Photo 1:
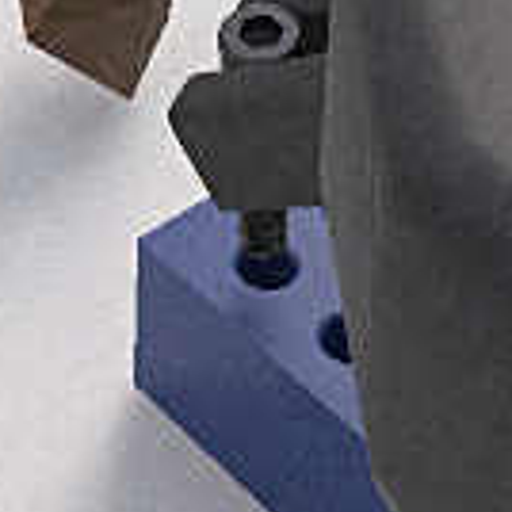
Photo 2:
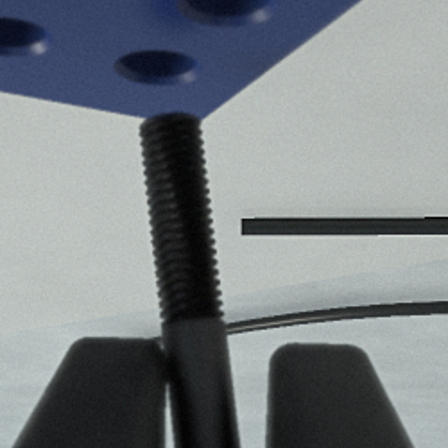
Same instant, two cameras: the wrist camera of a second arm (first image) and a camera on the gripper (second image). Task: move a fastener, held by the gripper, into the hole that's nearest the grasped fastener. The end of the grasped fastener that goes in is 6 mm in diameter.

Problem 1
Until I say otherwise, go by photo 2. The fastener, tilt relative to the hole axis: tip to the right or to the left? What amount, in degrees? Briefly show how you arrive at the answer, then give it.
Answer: Tip at (169, 123)
20 mm back along its center line: (194, 333)
If it were straight, that would be at (161, 334)
The difference has a component of 32.4 px to the right
At about 11.18 px/mm, that's 32.4 / 11.18 = 2.9 mm
Its back end leans asin(2.9 / 20) = 8° that way, so its tip points to the left
=> 8° left
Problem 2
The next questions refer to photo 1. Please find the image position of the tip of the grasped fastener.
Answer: (264, 239)
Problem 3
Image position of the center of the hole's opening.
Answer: (266, 264)
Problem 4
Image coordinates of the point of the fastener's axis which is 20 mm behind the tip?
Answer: (262, 133)
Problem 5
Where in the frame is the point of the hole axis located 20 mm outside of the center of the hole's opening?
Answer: (274, 144)
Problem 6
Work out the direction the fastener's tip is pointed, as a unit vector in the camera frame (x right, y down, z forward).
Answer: [0.09, 0.73, 0.68]
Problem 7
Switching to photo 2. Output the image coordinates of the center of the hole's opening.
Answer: (158, 68)
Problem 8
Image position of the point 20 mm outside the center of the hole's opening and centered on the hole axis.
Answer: (149, 274)
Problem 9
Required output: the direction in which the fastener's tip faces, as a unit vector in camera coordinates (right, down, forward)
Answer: [-0.11, -0.97, 0.22]
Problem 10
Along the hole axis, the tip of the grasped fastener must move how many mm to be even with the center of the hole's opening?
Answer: 5.4 mm
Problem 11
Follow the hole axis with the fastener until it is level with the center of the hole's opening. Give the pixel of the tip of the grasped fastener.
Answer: (171, 68)
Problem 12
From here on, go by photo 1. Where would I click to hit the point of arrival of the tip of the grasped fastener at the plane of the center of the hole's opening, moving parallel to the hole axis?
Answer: (261, 271)
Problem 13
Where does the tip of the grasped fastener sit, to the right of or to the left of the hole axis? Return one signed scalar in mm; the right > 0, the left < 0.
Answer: -0.5
